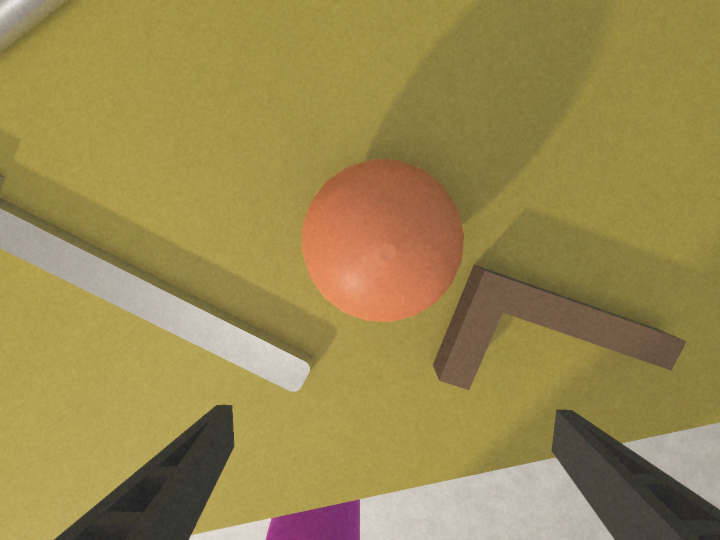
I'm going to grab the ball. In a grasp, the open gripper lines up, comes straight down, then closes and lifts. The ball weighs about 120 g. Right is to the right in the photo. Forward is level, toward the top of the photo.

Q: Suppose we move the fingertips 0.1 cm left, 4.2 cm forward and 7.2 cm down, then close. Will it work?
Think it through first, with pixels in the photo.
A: Open fingertips: (278, 249) and (483, 251)
Their height above the table: 3.8 cm
Way in: clear.
The fingers overlap it by 3.4 cm from their tips.
Width at the pads: 7.1 cm
Once gripped, the pads press on it about 10° from head-on.
Weight: about 120 g
Center of mass: (381, 241), 0.4 cm horizontally from the middle of where it's gripped
The pads can hold that.
Answer: Yes
